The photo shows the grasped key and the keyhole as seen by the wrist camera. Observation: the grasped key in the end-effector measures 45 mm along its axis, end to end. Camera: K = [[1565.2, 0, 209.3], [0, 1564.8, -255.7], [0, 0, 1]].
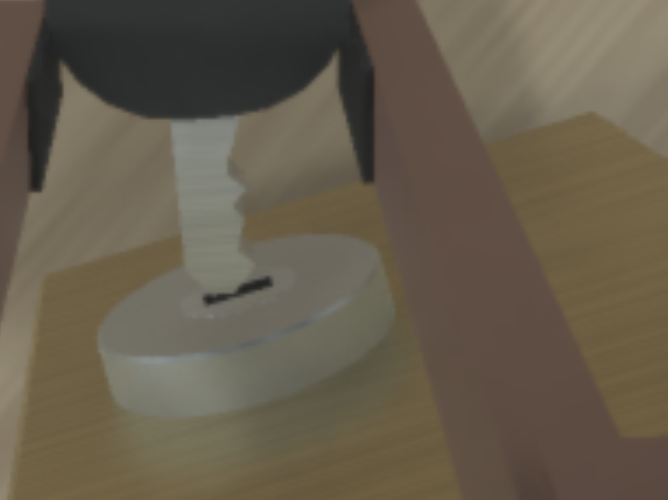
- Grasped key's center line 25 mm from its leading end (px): (202, 50)
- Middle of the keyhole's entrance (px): (237, 291)

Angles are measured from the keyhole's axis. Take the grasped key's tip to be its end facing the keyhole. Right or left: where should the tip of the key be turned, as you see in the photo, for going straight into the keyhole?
right

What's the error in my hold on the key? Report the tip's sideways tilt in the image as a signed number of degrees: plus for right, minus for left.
-9°
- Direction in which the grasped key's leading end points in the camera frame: [0.07, 0.94, 0.35]

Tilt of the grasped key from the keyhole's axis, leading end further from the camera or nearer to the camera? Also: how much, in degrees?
Further, 22 degrees

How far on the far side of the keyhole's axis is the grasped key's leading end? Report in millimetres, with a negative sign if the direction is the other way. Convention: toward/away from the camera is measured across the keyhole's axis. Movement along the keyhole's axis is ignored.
-17.4

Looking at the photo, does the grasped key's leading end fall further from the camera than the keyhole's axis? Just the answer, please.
No
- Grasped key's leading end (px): (223, 283)
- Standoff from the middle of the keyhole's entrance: 6.7 mm
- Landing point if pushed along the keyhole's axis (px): (242, 353)
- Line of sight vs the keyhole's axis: 72 degrees
